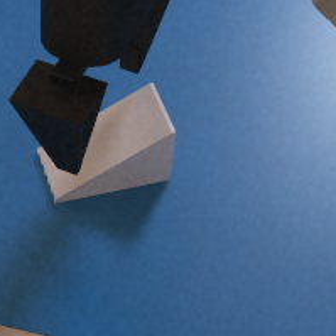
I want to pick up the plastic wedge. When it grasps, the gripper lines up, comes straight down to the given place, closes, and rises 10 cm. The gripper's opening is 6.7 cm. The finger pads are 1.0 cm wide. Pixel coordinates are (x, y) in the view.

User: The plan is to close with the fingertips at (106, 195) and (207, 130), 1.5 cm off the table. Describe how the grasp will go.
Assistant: A finger catches its edge, and pushes it aside.
